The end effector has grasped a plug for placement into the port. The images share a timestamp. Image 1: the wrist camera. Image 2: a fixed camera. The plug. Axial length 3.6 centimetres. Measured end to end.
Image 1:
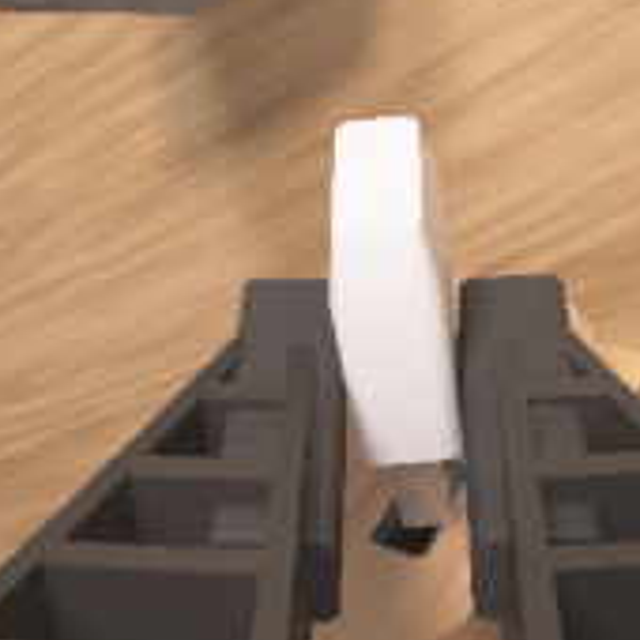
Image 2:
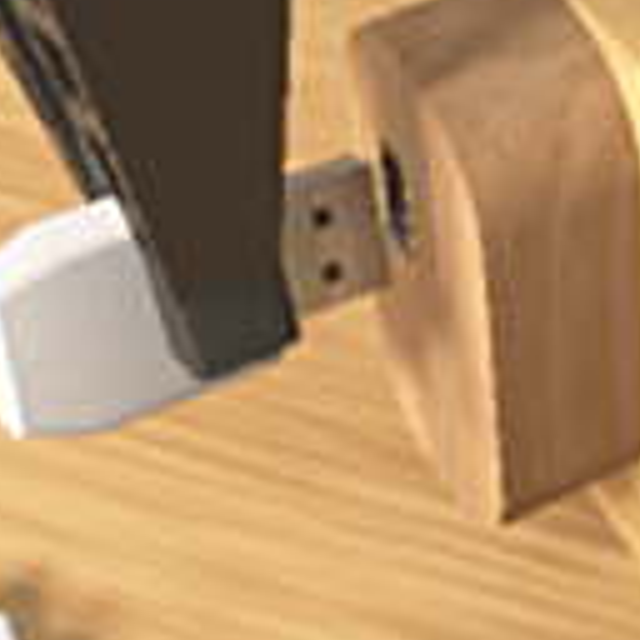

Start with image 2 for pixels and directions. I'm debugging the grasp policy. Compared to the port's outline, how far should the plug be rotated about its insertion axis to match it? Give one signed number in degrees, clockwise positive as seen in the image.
23°
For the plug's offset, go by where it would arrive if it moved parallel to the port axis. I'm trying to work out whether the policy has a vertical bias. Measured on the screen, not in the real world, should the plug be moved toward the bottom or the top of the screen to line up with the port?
Top
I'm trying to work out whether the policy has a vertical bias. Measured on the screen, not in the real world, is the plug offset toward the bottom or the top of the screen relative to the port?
Bottom
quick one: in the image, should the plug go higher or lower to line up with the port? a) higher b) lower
a
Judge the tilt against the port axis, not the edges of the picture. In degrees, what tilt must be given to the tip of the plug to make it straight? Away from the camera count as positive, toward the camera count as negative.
-8°
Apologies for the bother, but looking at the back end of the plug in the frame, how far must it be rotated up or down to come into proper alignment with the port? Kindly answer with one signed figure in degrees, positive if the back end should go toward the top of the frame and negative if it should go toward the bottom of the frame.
-2°
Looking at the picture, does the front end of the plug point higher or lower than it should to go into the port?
lower
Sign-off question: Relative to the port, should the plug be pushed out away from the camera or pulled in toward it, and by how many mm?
In toward the camera, 0.7 mm
